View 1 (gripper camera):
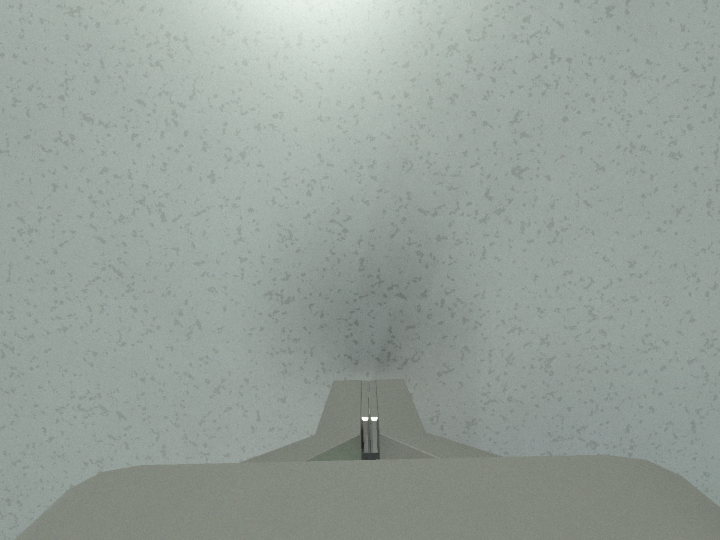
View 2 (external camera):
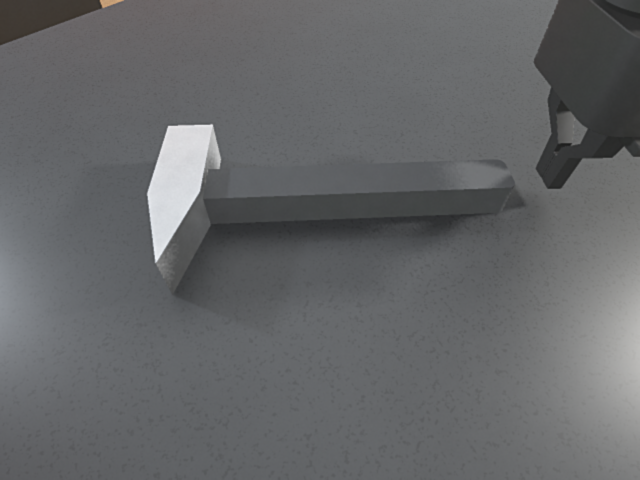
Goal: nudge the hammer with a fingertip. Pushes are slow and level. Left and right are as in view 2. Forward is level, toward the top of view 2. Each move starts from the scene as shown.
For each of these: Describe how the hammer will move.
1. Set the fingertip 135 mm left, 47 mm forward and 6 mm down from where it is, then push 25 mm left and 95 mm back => It slides, and turns clockwise by about 35° (seen from above).
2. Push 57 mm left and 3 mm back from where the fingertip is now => It slides along with almost no turn.
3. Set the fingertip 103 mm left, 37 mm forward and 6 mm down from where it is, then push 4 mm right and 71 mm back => It slides, and turns clockwise by about 20° (seen from above).
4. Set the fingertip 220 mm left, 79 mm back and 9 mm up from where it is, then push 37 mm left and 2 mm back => It slides, and turns clockwise by about 20° (seen from above).
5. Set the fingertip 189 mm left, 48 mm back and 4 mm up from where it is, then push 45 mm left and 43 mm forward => It slides, and turns counterclockwise by about 20° (seen from above).
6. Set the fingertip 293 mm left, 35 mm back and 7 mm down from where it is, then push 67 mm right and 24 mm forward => It slides along with almost no turn.
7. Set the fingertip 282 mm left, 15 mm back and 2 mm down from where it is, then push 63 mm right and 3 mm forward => It slides along with almost no turn.
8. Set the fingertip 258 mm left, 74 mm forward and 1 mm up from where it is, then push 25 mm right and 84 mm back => It slides along with almost no turn.
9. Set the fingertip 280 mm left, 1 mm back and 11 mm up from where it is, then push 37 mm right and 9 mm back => It slides along with almost no turn.
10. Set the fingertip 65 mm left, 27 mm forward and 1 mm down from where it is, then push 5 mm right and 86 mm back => It slides, and turns clockwise by about 25° (seen from above).
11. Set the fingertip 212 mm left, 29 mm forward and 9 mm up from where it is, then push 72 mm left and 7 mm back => It slides, and turns counterclockwise by about 45° (seen from above).
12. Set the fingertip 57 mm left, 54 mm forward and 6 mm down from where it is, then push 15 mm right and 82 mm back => It slides, and turns clockwise by about 15° (seen from above).
